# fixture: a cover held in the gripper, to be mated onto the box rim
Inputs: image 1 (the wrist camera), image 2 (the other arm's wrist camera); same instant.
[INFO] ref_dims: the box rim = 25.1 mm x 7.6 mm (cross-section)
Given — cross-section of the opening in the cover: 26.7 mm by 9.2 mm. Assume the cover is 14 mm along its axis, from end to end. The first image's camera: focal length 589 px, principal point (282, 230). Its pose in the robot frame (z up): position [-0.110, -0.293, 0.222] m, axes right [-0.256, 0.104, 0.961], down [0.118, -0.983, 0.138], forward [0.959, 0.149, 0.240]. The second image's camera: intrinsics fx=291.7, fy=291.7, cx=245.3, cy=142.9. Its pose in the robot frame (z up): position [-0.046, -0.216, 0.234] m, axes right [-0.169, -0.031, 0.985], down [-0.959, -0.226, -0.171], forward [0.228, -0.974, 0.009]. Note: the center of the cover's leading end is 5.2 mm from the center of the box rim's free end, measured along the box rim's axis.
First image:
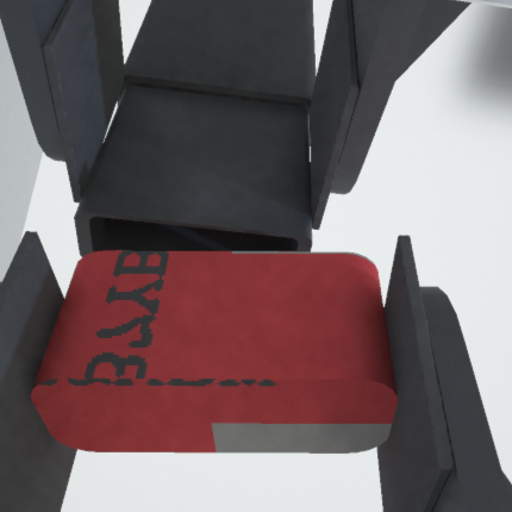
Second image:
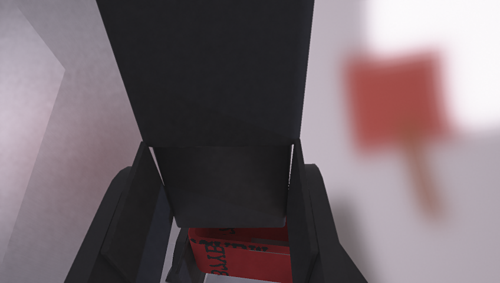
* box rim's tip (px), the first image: (194, 249)
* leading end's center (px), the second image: (249, 225)
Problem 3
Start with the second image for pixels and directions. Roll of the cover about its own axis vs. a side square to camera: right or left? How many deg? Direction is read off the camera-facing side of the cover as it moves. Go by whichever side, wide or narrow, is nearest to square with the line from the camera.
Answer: 11 deg left
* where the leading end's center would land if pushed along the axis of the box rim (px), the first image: (232, 254)
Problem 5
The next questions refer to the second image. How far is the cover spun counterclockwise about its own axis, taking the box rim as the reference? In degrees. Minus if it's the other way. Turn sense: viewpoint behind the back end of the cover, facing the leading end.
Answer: 8
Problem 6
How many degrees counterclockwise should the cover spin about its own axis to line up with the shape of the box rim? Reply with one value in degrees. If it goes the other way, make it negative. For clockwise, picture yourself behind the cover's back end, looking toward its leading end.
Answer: -8
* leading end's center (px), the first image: (228, 291)
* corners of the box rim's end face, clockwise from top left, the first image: (72, 210), (314, 237), (302, 283), (80, 260)
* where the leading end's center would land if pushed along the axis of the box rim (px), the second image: (249, 213)
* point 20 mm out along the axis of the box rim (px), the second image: (236, 257)
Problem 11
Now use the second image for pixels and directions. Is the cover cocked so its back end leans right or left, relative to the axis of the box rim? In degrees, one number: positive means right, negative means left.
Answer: 1
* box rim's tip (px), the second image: (231, 214)
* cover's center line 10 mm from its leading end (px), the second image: (251, 248)
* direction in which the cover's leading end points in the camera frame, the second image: [-0.05, -0.78, -0.63]
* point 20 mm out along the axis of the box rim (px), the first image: (164, 420)
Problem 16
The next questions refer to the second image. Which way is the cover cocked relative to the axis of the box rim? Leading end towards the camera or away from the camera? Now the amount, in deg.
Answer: 1 deg away
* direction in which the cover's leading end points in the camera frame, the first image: [0.00, -0.69, 0.72]
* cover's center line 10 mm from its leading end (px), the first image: (221, 376)
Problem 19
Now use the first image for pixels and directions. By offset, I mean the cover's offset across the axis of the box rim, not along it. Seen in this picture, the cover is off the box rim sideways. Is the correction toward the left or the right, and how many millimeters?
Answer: Toward the left, 4 mm
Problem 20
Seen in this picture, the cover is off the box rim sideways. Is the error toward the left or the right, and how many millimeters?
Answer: Toward the right, 4 mm
